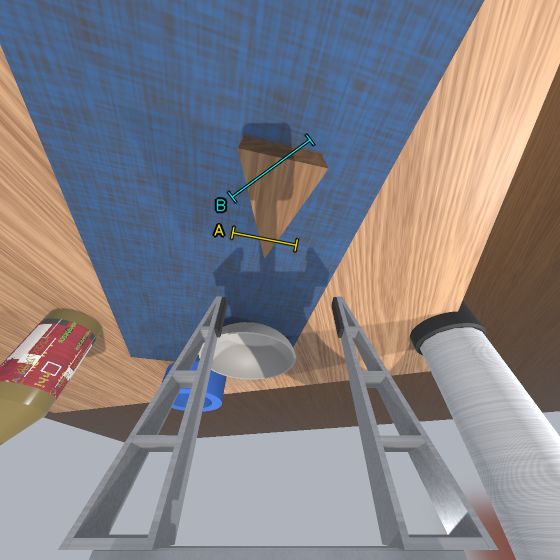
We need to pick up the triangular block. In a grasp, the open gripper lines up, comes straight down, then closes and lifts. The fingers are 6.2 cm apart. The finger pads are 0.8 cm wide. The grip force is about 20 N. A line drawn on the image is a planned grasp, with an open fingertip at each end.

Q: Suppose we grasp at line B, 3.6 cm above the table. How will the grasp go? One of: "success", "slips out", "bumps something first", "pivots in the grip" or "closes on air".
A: closes on air
